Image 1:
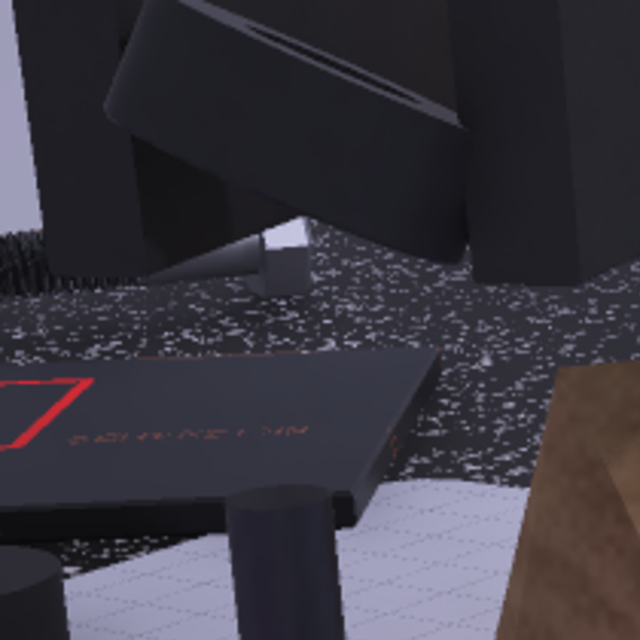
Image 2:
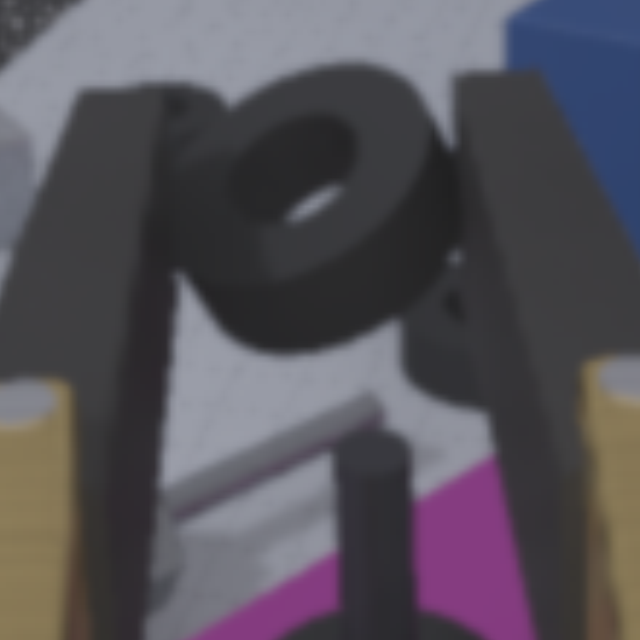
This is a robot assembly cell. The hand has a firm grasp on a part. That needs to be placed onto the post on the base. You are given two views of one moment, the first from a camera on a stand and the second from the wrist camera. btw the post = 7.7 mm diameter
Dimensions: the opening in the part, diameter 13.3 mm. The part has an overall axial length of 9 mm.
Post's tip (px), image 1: (277,497)
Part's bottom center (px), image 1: (283,189)
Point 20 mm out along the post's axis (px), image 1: (249,224)
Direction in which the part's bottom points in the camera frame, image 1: [-0.41, 0.90, 0.15]
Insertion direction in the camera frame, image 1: [0.03, 0.95, 0.31]
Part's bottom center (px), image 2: (334,239)
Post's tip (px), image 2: (372,450)
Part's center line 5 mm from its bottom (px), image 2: (312,201)
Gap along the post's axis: 22.4 mm
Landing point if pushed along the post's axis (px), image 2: (344,455)
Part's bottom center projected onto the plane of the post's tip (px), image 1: (314,496)
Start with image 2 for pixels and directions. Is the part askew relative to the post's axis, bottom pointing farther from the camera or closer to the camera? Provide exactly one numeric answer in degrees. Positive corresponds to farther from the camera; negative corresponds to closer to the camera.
+16.6
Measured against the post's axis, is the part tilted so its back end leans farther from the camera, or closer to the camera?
Closer
